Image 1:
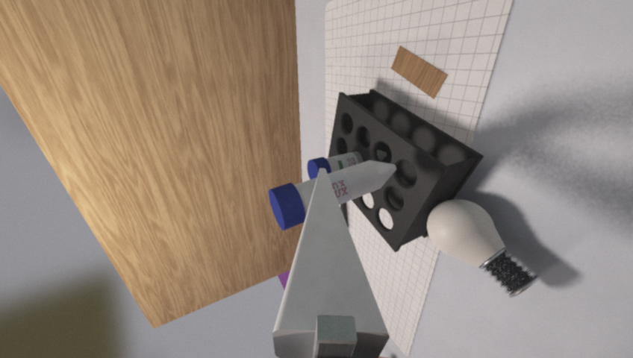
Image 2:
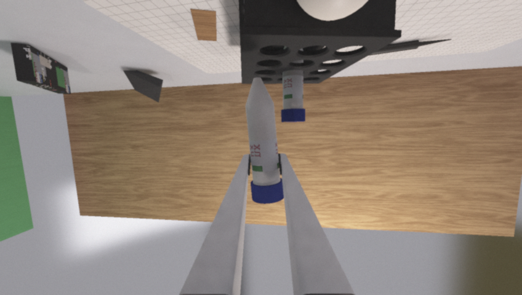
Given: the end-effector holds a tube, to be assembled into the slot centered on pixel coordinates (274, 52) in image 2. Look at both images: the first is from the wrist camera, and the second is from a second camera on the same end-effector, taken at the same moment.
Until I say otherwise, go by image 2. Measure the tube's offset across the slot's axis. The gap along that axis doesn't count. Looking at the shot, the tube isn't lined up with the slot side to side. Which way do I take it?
Right
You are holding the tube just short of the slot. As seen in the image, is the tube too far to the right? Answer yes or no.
No
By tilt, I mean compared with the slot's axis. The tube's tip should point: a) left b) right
b
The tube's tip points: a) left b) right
a
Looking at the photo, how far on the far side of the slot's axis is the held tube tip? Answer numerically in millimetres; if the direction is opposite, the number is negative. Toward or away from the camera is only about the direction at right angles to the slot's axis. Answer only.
-3.5
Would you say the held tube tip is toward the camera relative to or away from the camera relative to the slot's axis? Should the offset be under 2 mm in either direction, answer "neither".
Toward
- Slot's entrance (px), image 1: (404, 174)
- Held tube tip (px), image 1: (393, 167)
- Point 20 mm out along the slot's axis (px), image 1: (387, 179)
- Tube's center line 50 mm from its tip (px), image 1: (341, 186)
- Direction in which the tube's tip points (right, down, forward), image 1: [0.88, -0.29, 0.37]
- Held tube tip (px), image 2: (257, 78)
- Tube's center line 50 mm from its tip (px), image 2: (262, 139)
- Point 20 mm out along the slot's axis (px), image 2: (274, 77)
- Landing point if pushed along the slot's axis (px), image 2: (256, 51)
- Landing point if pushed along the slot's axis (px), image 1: (412, 162)
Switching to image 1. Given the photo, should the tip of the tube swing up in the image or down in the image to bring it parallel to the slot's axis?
Down
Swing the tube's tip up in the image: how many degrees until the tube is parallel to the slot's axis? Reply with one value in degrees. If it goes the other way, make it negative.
-3
